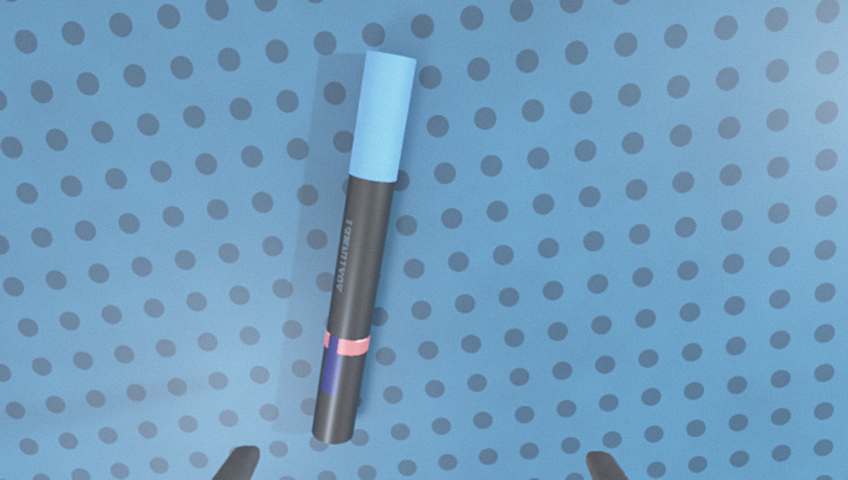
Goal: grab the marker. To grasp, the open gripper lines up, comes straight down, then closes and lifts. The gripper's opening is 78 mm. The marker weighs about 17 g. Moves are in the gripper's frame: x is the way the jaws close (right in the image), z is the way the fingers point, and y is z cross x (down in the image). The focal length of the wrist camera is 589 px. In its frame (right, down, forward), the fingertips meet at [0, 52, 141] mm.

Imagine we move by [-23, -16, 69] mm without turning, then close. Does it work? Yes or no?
No

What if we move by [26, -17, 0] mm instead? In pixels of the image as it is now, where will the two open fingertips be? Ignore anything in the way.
[369, 389] and [706, 395]

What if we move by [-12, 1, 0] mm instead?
[212, 454] and [537, 459]

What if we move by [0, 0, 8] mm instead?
[268, 434] and [577, 439]

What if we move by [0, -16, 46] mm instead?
[298, 317] and [551, 321]
